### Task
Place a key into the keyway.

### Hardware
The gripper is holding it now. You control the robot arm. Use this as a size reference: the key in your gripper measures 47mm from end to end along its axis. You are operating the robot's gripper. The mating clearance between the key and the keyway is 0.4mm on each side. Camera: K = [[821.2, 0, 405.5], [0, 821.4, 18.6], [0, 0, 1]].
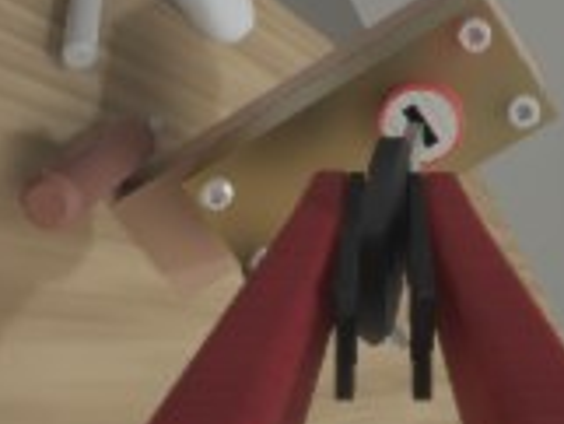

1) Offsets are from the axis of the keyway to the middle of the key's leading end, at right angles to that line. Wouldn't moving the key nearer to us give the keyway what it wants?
No

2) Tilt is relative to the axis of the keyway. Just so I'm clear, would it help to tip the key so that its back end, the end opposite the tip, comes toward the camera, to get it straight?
Yes

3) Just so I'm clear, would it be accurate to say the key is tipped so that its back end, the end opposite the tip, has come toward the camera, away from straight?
No

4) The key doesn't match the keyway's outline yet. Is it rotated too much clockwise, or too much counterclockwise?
It's rotated too much clockwise.

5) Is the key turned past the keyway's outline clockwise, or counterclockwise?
clockwise

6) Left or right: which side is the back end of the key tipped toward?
Left
